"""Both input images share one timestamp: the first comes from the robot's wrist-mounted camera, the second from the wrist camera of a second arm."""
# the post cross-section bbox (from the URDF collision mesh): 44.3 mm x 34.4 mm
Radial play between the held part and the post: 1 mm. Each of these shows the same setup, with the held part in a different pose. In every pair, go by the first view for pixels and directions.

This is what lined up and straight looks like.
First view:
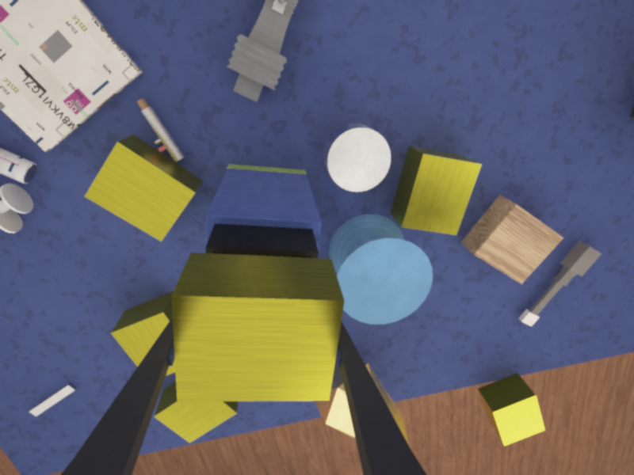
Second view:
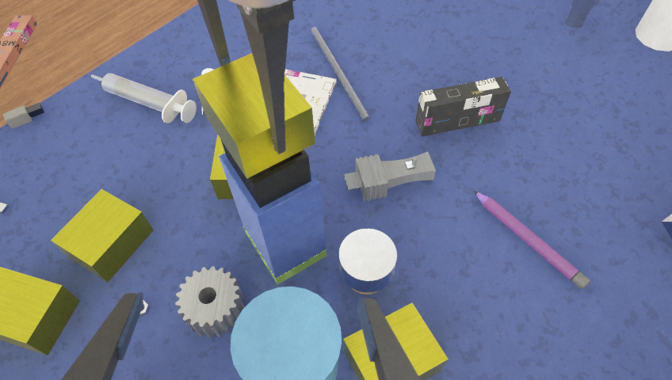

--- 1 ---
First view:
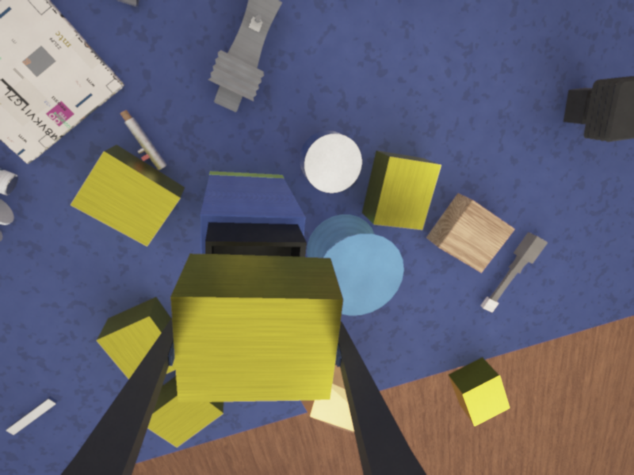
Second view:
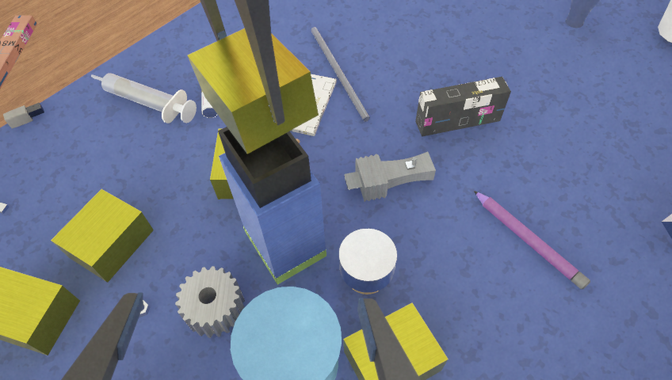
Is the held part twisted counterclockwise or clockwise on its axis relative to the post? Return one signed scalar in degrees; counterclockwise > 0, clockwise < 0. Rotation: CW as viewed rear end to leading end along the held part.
+1
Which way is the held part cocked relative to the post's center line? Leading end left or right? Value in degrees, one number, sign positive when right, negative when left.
+6
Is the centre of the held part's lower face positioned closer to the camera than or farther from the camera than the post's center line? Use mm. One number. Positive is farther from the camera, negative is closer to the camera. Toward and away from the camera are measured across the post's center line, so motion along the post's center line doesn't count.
-3.3
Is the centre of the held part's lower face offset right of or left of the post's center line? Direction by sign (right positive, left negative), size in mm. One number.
+0.4
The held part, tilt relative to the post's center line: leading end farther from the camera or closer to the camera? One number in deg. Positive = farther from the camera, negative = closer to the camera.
-1
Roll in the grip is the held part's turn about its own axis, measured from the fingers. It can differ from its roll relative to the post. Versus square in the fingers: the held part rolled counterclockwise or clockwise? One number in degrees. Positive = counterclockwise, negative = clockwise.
+1
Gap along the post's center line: 28.2 mm

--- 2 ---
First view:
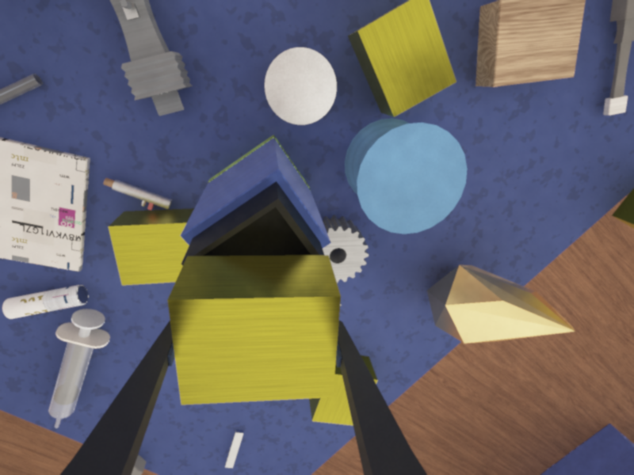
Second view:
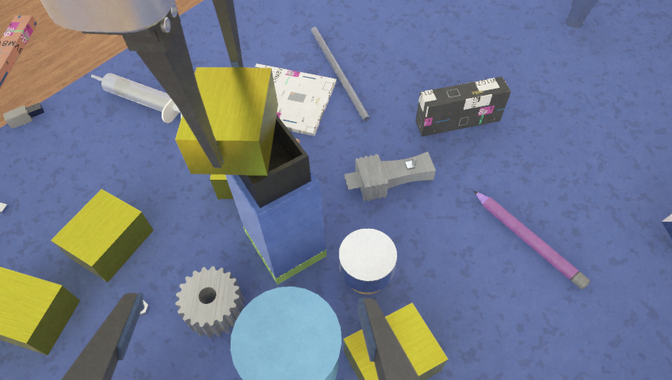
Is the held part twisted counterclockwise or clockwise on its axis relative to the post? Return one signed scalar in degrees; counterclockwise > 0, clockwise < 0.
-35
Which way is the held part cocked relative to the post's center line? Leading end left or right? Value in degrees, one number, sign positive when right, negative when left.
+1
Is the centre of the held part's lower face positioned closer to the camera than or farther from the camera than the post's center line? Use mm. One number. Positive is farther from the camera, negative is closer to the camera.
+13.4
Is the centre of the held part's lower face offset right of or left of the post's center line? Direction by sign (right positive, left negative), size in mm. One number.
+1.7
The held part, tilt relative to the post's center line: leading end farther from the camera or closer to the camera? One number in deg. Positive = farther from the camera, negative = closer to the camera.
-1
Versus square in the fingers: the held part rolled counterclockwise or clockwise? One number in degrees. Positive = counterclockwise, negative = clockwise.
+3
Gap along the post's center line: 5.4 mm

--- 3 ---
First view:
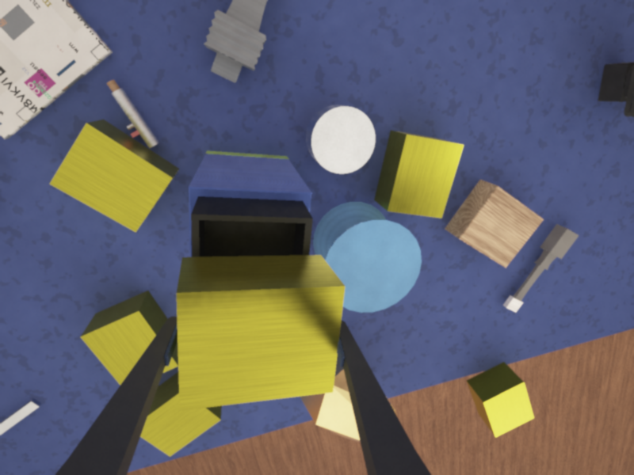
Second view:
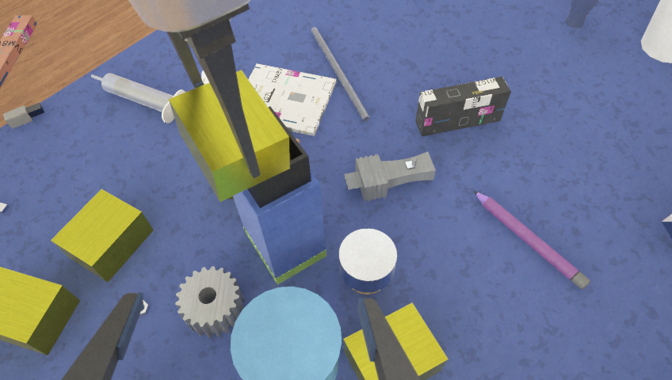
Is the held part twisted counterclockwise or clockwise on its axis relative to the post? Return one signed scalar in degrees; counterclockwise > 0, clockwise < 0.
0
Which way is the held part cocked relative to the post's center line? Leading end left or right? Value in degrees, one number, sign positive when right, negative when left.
-5
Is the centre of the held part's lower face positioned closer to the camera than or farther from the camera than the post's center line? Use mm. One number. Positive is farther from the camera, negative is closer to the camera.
+17.0
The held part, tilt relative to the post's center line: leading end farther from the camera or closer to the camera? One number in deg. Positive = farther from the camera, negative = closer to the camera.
+2
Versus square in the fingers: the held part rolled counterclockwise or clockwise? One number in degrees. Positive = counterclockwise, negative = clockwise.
0
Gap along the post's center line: 5.9 mm

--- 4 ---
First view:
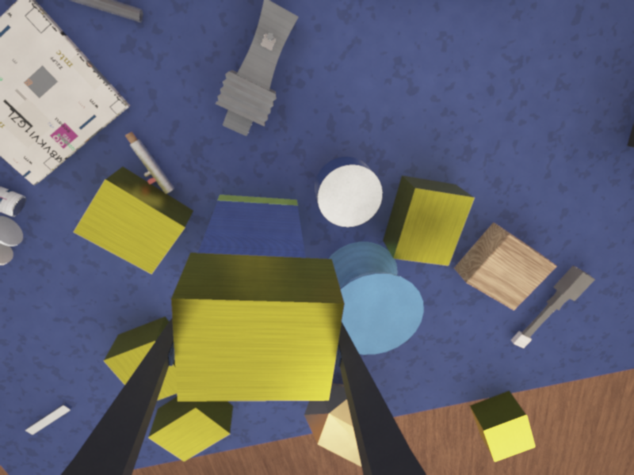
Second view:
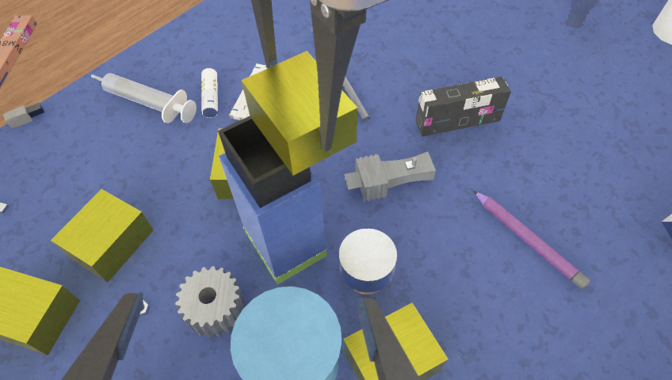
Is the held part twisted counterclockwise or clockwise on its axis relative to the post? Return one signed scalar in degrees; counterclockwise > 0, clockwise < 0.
0
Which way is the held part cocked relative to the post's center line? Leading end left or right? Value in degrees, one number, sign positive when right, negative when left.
0
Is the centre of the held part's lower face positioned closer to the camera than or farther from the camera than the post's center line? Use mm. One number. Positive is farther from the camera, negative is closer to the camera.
-23.5
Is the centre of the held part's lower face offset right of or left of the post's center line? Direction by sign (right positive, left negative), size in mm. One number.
+4.3
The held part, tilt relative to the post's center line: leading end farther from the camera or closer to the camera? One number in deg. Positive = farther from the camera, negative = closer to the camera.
0
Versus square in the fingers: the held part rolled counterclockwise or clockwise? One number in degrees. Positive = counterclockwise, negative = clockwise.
0
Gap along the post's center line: 1.7 mm
